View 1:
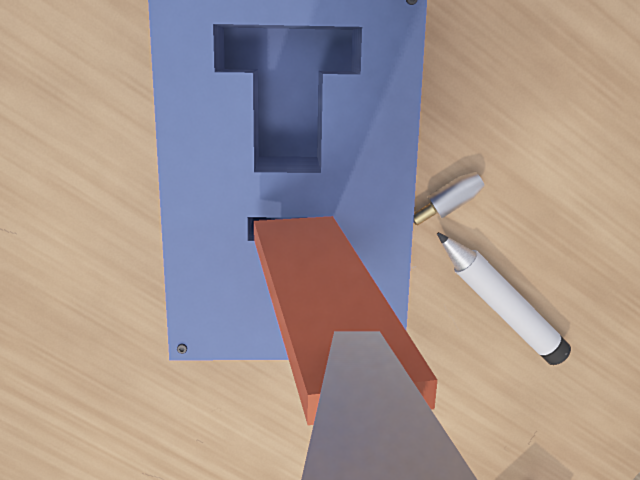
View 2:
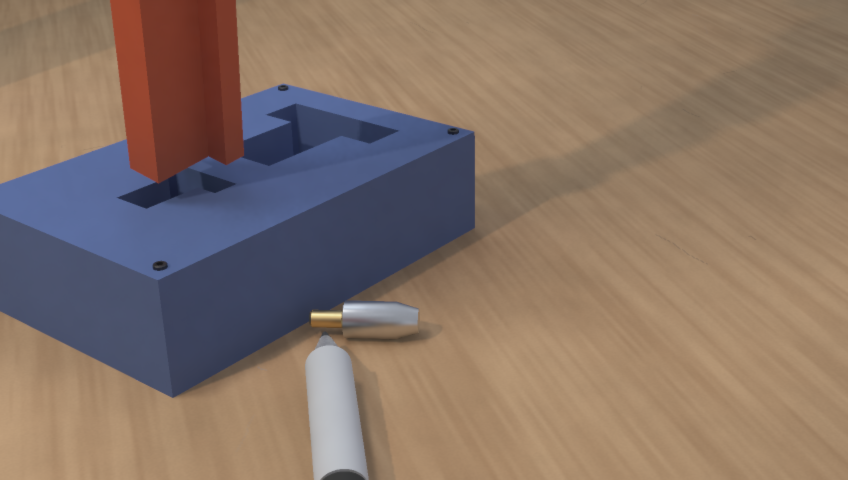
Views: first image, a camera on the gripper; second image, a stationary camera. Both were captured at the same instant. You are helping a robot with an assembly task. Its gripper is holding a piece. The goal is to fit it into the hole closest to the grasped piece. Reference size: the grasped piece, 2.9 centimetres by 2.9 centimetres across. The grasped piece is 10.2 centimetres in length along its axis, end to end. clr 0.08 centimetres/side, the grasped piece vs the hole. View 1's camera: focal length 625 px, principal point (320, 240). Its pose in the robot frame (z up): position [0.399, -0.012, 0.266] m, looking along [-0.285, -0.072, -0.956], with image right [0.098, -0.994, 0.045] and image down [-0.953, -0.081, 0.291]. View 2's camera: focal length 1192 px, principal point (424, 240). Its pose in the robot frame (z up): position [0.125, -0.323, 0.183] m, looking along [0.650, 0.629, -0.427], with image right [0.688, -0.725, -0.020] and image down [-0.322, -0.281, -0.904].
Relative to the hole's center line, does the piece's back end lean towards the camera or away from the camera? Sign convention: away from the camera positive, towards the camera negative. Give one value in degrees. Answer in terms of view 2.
-11.1

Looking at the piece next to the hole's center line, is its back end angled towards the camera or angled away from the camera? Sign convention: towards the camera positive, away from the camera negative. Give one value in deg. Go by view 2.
11.1

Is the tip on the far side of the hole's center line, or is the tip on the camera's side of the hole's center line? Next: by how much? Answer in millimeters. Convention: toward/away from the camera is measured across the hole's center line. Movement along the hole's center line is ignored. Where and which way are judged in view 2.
0 mm

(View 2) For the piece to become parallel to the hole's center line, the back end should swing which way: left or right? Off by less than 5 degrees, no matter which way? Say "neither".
neither
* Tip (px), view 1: (293, 255)
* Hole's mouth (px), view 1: (287, 255)
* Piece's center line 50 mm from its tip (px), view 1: (322, 323)
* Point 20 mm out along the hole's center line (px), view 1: (287, 273)
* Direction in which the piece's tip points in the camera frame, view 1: [-0.21, -0.39, 0.90]
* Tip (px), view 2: (179, 157)
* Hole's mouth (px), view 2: (169, 187)
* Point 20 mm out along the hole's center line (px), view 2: (162, 129)
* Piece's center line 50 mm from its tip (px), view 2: (166, 12)
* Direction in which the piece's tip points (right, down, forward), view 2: [-0.04, 0.81, 0.59]
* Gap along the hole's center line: 10 mm
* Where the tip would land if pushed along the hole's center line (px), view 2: (182, 186)
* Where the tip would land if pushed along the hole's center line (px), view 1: (293, 246)

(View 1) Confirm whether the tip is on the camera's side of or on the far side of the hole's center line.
Camera's side

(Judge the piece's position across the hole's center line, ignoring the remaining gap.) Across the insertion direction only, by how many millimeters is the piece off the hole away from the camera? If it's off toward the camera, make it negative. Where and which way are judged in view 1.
-3 mm
